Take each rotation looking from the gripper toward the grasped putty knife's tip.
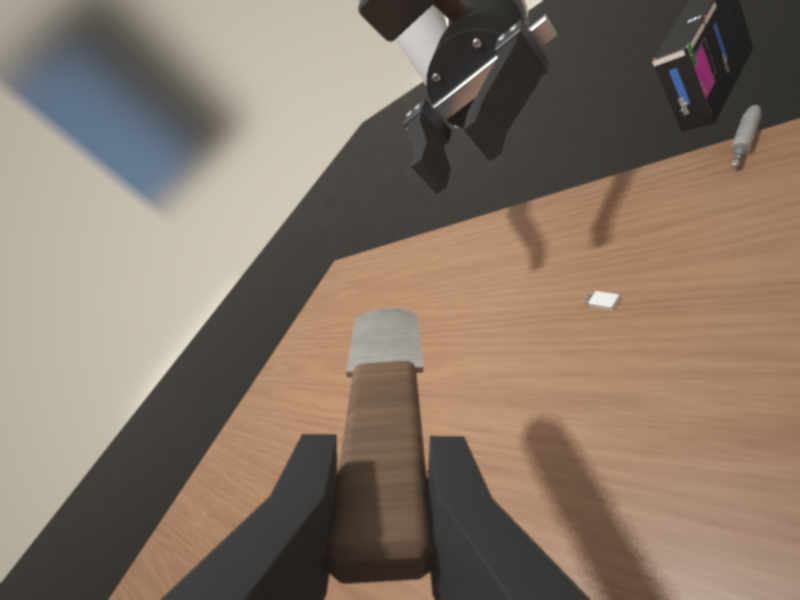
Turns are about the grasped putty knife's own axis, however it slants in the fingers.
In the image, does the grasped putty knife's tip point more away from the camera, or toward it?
Away

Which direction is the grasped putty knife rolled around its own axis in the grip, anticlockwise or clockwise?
Anticlockwise

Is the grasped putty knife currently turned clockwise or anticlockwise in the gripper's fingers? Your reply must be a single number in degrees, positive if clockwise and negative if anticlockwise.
-6
